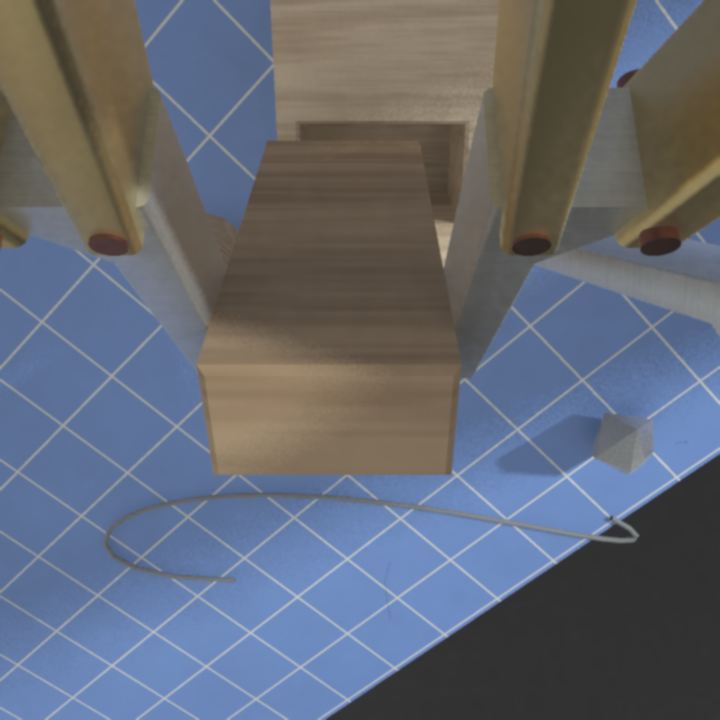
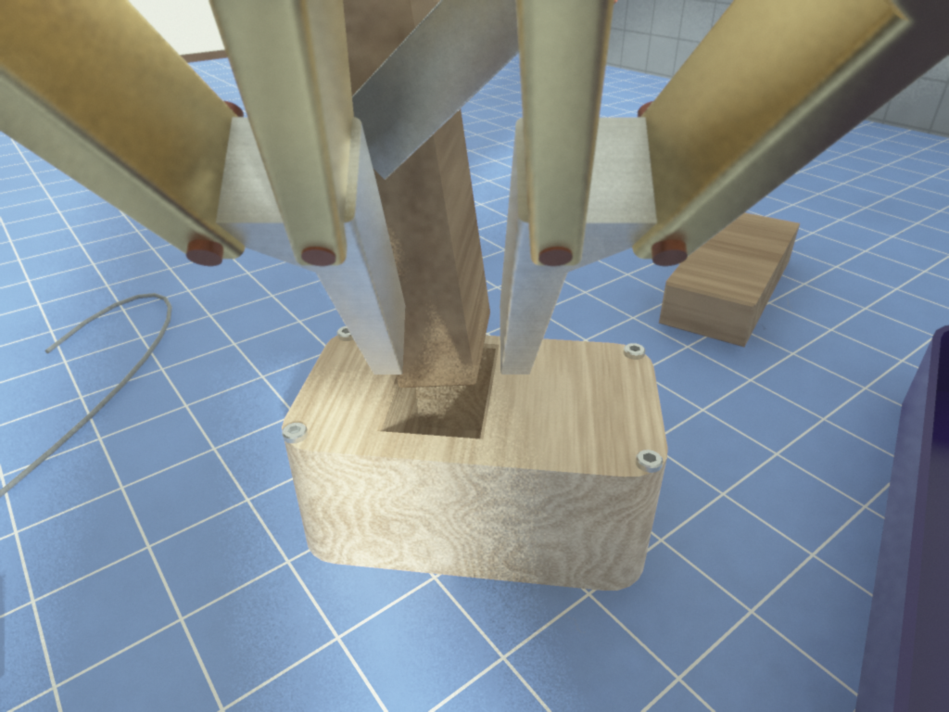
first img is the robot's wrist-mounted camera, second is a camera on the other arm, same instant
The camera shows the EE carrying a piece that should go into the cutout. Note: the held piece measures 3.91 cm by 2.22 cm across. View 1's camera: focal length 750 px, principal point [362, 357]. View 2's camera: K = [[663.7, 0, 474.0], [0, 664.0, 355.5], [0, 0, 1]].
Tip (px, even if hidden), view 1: [343, 180]
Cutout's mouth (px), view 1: [382, 176]
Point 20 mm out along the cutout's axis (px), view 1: [383, 195]
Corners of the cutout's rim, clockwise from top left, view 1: [299, 124], [466, 124], [460, 224], [302, 224]
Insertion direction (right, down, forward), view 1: [0.00, -0.45, 0.89]
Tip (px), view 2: [448, 350]
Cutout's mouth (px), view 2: [443, 383]
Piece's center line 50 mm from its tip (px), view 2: [418, 192]
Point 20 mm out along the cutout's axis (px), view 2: [440, 326]
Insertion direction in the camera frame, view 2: [0.01, 0.83, 0.56]
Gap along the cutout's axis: 5 mm
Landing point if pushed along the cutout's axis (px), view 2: [449, 364]
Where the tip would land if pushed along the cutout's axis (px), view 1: [344, 175]
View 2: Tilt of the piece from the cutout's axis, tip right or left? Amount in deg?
Right, 8°
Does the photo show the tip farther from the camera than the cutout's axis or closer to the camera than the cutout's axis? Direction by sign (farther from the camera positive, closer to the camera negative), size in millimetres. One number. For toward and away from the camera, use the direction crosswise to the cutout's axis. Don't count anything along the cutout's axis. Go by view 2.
10
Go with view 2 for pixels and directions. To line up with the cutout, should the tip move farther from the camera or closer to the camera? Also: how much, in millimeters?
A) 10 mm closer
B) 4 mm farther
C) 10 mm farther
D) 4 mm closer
A
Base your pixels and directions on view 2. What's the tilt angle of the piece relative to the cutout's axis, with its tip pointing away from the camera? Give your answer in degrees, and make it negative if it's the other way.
-1
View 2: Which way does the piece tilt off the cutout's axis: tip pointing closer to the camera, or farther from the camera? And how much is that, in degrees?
Closer, 1°
